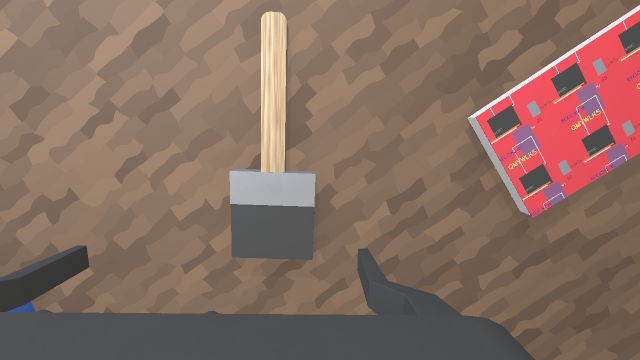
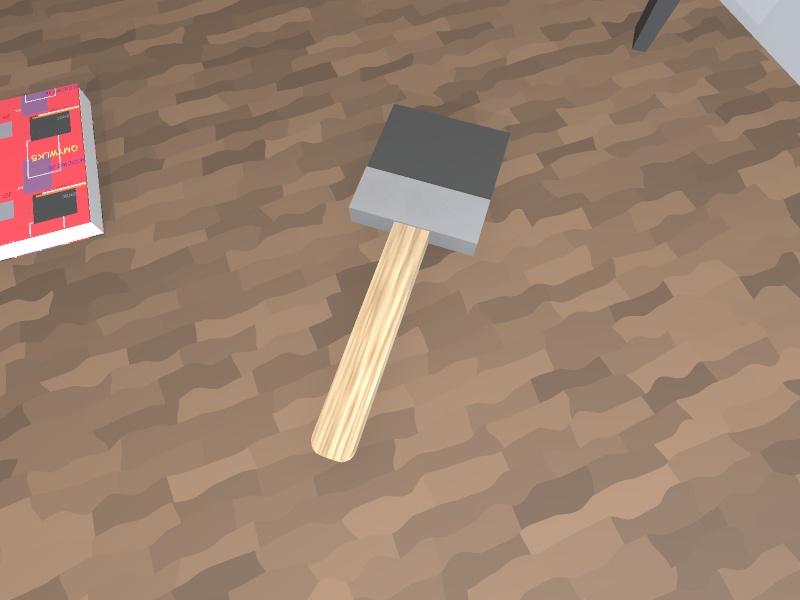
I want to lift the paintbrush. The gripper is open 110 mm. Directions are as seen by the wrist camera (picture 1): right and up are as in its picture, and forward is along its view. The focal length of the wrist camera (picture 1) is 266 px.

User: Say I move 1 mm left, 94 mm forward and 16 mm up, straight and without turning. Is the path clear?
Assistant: Yes.
